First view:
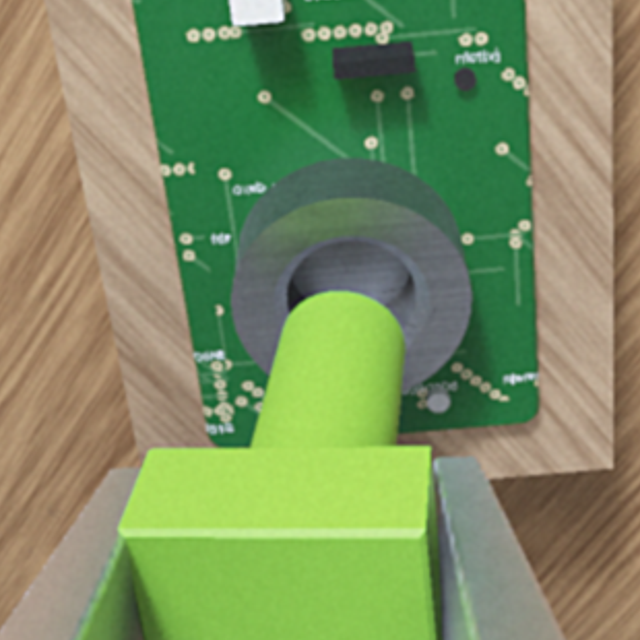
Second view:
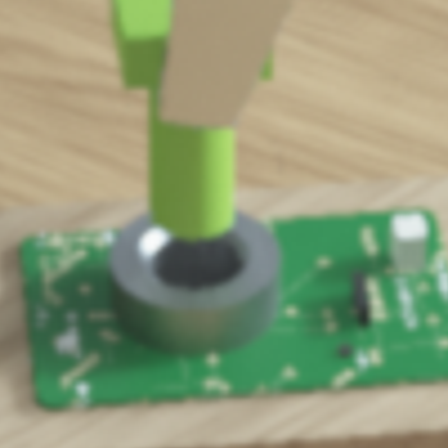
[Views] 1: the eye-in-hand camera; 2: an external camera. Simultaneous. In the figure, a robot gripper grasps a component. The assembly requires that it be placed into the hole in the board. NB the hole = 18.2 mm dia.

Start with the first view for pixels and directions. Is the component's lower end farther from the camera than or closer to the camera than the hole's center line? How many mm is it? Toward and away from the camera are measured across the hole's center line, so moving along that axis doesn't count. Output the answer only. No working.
1 mm farther
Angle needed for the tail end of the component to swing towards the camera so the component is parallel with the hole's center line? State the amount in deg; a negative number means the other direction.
0
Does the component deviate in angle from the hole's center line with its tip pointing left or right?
right
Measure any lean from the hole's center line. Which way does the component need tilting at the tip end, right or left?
Left
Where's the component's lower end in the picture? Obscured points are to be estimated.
(343, 344)
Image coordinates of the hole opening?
(351, 304)
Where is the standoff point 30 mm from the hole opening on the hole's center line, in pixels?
(356, 451)
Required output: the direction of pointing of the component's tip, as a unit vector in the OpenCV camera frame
[0.10, -0.39, 0.92]
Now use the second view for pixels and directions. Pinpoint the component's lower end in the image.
(191, 216)
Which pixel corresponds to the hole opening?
(194, 255)
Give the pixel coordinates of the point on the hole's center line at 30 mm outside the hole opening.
(194, 131)
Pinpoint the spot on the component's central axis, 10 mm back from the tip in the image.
(190, 171)
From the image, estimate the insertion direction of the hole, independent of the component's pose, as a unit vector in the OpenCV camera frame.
[0.05, 0.76, 0.65]
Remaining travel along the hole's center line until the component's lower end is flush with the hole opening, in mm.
9 mm
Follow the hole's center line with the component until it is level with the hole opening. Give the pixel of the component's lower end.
(191, 251)
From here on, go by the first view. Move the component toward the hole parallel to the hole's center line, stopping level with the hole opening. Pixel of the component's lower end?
(342, 307)
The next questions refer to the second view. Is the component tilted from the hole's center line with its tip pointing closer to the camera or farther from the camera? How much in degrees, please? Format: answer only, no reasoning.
7° closer
